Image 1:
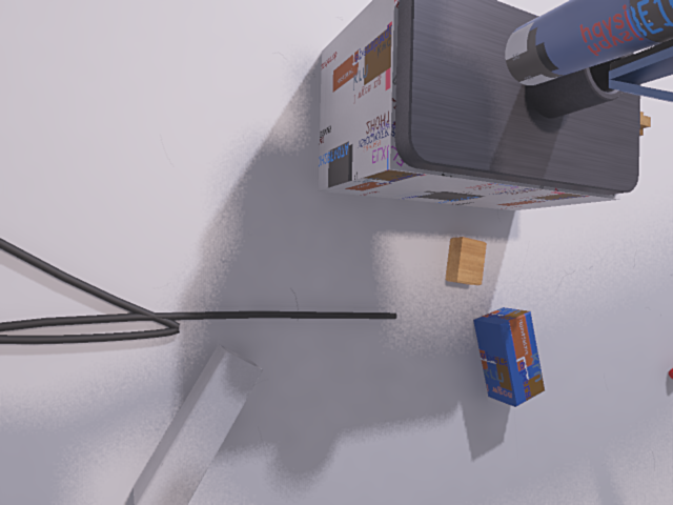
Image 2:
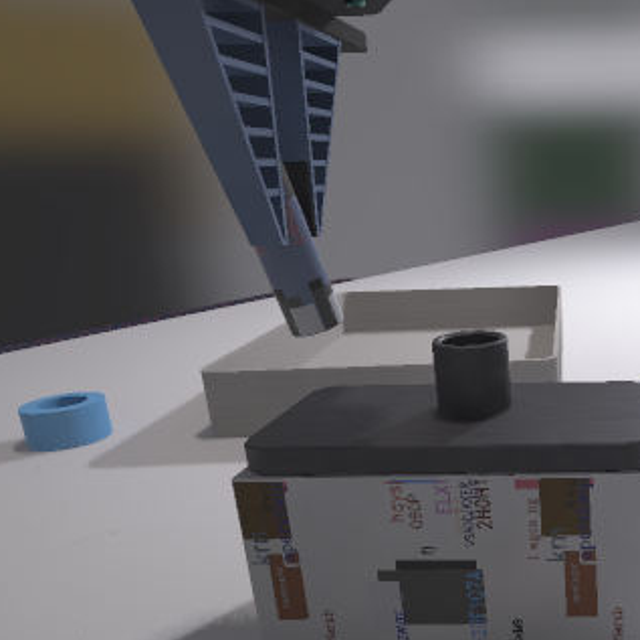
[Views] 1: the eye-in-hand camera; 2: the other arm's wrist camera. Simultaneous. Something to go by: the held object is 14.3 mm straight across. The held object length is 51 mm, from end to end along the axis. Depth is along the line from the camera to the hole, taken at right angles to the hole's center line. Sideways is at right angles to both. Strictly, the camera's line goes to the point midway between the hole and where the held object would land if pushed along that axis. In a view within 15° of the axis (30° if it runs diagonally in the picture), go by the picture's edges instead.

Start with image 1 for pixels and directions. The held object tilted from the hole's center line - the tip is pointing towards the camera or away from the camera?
Away
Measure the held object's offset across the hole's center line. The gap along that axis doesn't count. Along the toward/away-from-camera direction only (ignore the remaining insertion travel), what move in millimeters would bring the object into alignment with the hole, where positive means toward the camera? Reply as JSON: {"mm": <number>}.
{"mm": -39.3}
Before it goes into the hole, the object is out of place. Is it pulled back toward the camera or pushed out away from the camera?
Pulled back
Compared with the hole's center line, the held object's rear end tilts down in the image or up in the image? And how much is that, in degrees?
2.4° down
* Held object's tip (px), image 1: (529, 55)
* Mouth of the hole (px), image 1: (607, 63)
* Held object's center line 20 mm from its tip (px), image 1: (595, 27)
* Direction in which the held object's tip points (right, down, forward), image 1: [-0.25, -0.14, 0.96]
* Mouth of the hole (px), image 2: (469, 338)
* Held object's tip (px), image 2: (318, 327)
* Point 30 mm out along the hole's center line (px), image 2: (461, 232)
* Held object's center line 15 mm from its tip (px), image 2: (297, 275)
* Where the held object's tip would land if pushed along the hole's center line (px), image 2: (321, 348)
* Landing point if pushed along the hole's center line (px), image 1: (510, 64)
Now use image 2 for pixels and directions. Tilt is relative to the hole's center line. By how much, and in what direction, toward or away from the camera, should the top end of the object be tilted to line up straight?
4.5° away from the camera
